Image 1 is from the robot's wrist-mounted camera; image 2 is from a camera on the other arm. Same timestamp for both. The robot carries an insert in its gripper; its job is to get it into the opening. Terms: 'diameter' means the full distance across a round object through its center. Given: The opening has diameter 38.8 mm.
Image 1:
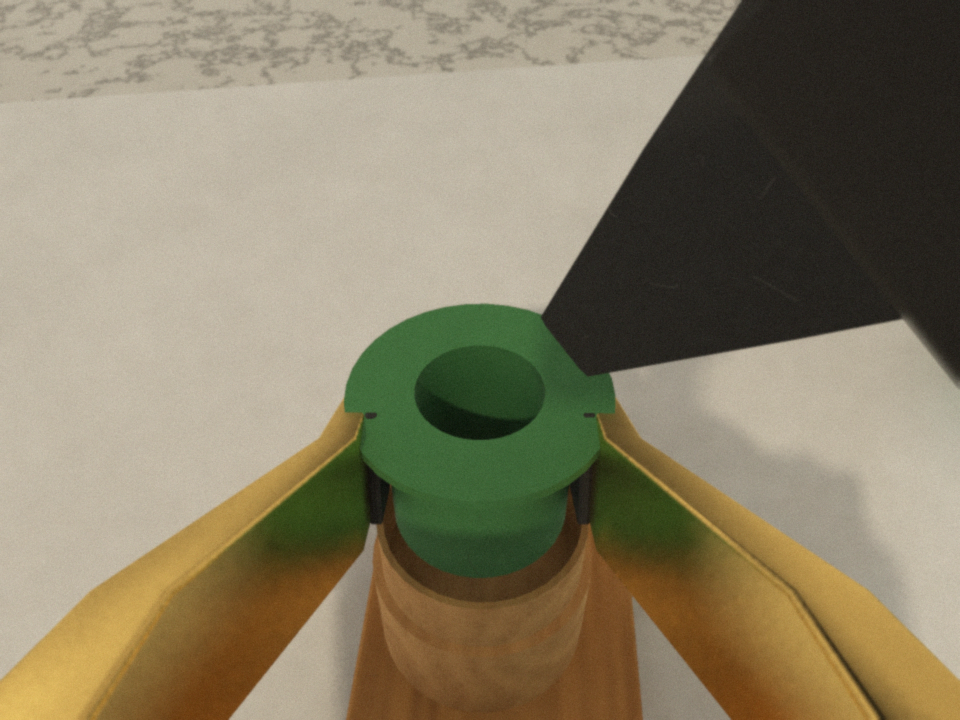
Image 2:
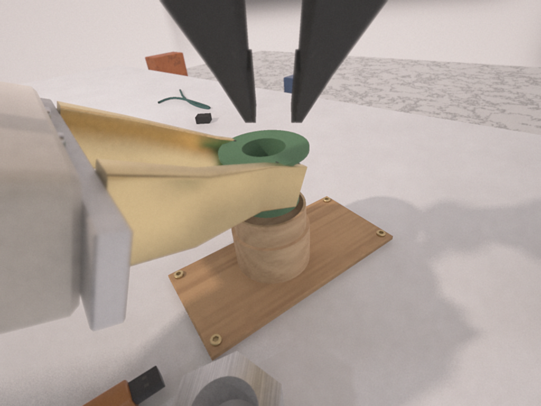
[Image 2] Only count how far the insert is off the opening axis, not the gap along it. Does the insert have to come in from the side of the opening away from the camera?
Yes
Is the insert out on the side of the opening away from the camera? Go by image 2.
Yes
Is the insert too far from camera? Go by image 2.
Yes
